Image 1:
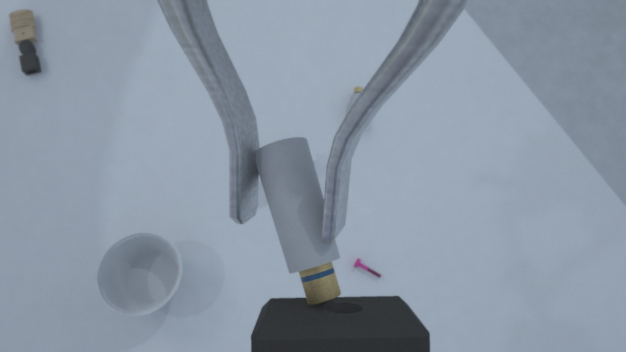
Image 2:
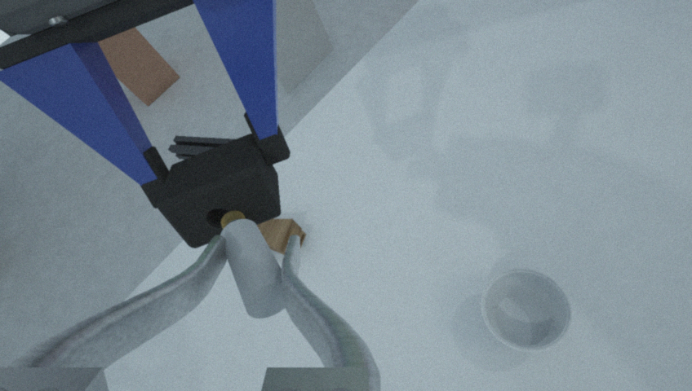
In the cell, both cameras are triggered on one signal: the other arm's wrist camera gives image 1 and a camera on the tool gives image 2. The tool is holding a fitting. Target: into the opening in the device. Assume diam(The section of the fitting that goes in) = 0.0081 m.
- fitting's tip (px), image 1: [324, 299]
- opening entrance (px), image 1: [344, 306]
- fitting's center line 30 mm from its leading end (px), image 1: [289, 177]
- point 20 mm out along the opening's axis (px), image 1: [342, 219]
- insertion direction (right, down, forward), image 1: [0.02, 1.00, -0.01]
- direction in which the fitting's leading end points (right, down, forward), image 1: [0.29, 0.94, -0.16]
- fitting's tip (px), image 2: [232, 219]
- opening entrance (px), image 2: [219, 219]
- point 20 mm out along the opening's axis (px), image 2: [214, 259]
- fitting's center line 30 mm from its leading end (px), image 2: [261, 281]
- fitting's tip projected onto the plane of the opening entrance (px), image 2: [232, 217]
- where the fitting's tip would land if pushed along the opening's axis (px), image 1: [324, 305]
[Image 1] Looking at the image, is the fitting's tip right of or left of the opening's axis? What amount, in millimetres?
left, 4.5 mm
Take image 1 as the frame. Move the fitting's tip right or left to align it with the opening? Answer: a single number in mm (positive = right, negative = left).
4.5
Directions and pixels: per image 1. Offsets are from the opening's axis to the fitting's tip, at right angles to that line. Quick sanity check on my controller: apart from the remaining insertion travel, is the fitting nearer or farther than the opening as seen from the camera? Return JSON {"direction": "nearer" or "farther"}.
{"direction": "farther"}
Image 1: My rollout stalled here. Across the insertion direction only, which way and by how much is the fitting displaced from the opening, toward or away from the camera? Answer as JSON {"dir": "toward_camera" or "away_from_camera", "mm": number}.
{"dir": "away_from_camera", "mm": 1.1}
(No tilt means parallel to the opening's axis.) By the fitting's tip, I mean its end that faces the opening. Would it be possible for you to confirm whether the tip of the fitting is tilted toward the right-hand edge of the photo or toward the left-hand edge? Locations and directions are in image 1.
It is tilted toward the right-hand edge.
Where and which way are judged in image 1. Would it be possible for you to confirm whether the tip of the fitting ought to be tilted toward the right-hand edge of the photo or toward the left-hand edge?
It ought to be tilted toward the left-hand edge.
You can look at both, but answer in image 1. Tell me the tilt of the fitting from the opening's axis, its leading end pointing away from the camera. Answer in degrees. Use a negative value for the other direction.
-8
